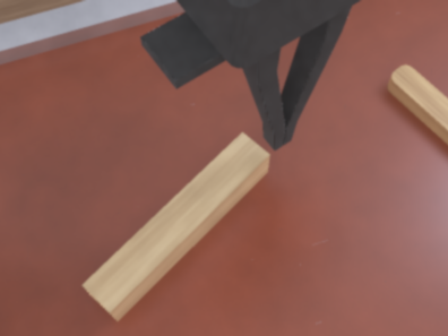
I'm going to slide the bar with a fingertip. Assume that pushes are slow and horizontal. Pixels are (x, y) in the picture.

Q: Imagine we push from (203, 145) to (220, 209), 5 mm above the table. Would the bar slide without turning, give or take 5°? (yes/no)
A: no
